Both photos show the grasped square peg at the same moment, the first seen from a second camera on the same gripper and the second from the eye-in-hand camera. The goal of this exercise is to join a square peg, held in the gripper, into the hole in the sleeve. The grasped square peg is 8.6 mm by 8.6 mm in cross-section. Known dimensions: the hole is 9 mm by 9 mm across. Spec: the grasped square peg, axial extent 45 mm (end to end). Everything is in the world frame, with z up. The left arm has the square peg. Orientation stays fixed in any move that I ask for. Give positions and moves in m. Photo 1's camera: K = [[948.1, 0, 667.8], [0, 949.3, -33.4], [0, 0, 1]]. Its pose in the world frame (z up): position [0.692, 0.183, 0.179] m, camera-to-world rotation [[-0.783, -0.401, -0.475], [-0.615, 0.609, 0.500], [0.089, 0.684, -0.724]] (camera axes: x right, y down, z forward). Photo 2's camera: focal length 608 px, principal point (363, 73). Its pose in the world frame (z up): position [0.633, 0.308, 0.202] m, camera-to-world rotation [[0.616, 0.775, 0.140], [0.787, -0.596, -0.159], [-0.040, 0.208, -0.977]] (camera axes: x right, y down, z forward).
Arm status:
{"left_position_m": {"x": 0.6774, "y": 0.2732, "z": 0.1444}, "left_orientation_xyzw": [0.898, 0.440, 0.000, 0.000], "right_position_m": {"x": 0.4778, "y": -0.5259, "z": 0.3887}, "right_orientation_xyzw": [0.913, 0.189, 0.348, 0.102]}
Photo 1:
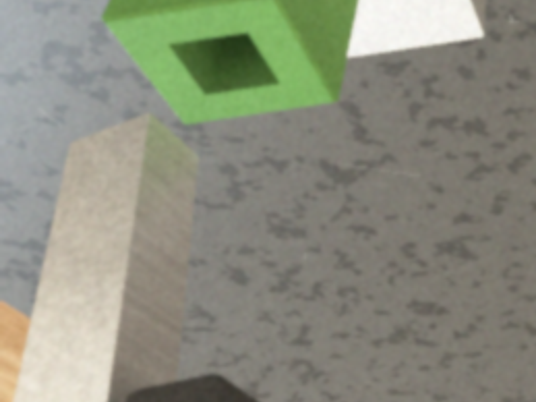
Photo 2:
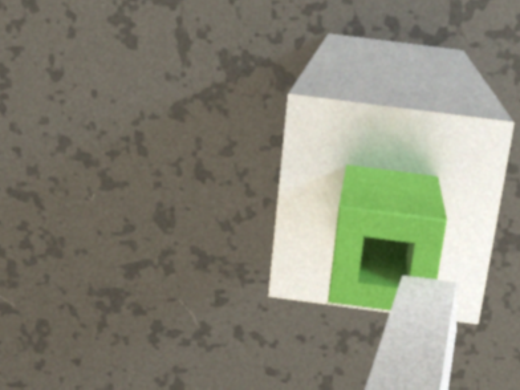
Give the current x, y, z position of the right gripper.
{"x": 0.4778, "y": -0.5259, "z": 0.3887}
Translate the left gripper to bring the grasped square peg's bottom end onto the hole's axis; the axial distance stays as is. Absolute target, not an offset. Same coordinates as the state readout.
{"x": 0.6724, "y": 0.2684, "z": 0.1444}
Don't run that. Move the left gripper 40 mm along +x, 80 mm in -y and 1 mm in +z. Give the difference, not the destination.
{"x": 0.0400, "y": -0.0800, "z": 0.0010}
